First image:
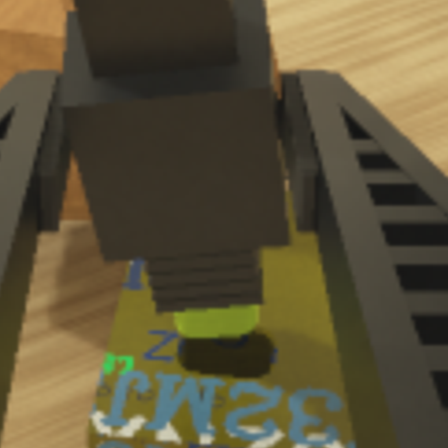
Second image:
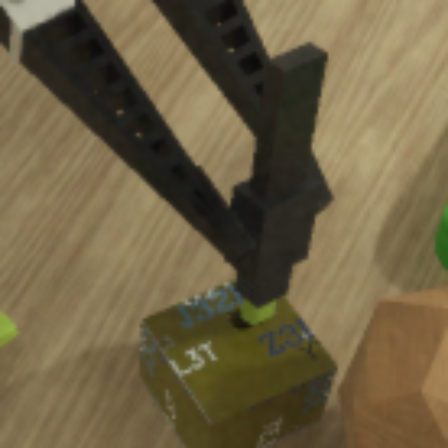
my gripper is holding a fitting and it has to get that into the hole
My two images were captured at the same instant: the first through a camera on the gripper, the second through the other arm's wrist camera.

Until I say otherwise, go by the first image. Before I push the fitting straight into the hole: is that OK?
No. Tilt the fitting's upper end 6 degrees right and 8 degrees to the far side, pivoting on its tip. Roll it 8 degrees clockwise, as seen from its upper end. Move the fitting 1.1 mm right and 2.8 mm to the near side. Then slide it straight in.
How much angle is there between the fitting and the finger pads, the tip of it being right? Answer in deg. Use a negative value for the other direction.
8
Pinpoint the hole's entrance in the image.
[227, 349]
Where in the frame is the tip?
[217, 316]
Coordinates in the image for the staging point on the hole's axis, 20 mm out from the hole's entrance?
[227, 219]
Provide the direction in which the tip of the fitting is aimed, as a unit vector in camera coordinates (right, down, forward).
[0.13, 0.67, 0.73]
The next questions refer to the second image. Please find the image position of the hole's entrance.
[247, 316]
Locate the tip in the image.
[257, 314]
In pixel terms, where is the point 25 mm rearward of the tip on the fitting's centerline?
[268, 243]
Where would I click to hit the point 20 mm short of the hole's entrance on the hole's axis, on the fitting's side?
[255, 269]
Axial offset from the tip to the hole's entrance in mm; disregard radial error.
2.5 mm
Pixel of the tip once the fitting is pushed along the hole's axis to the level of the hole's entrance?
[256, 320]
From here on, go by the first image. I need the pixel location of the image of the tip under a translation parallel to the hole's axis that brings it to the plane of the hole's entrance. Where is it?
[217, 331]
